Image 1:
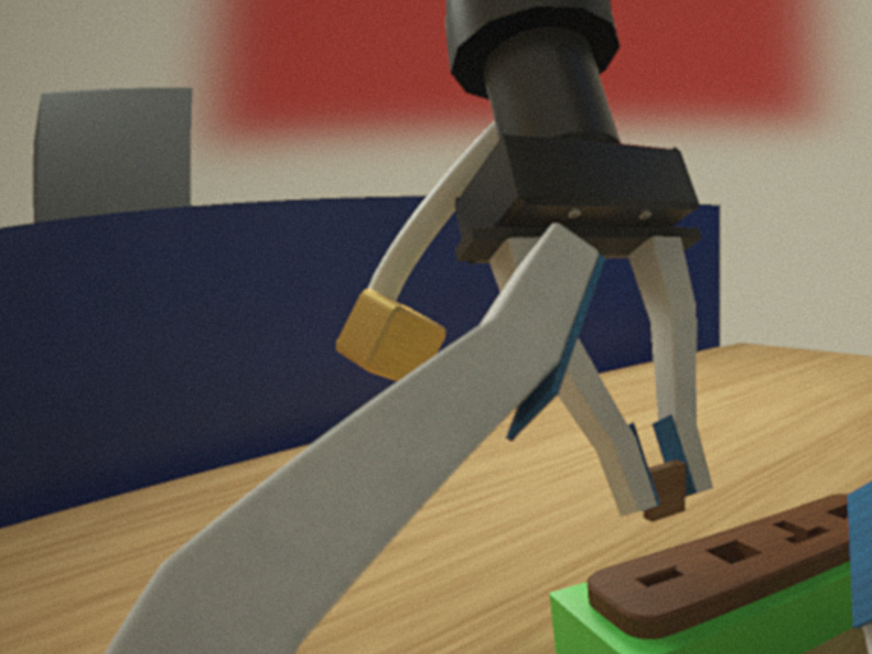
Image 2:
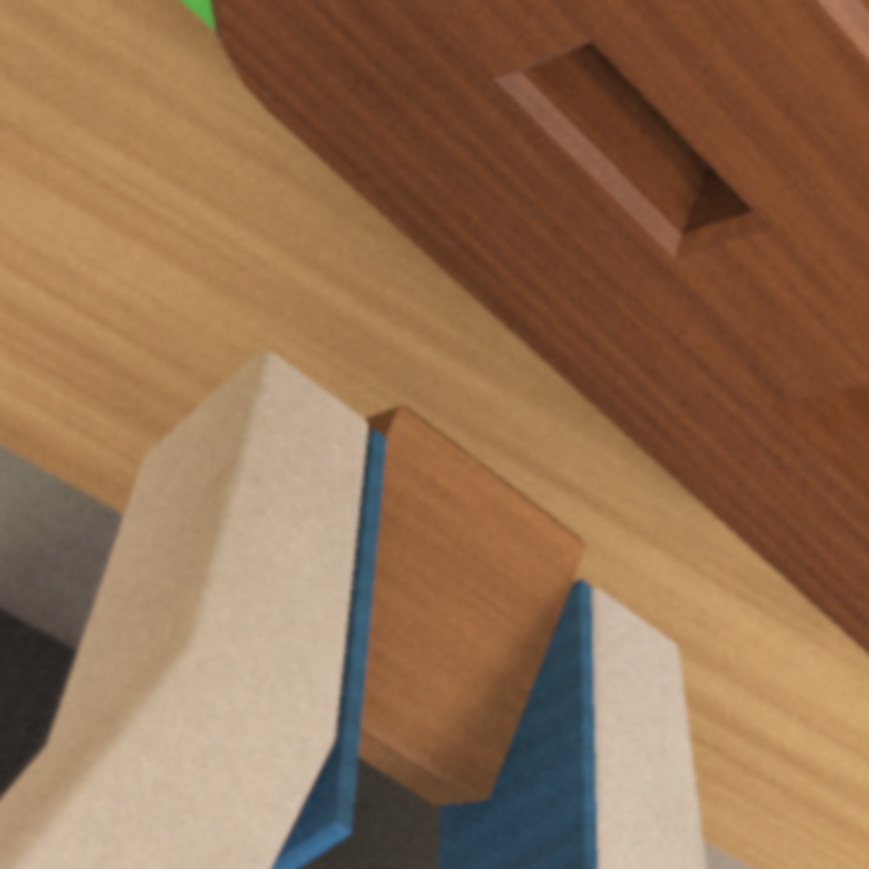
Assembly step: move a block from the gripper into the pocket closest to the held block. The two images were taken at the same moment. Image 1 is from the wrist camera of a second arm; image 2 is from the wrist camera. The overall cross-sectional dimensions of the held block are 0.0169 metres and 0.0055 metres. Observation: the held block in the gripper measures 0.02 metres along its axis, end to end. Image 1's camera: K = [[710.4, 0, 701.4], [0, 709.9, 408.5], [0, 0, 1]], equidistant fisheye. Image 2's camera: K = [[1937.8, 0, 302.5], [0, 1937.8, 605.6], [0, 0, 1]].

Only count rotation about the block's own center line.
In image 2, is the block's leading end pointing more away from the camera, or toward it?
away

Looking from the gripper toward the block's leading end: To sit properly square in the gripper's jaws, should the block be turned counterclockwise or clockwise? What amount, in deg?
0°
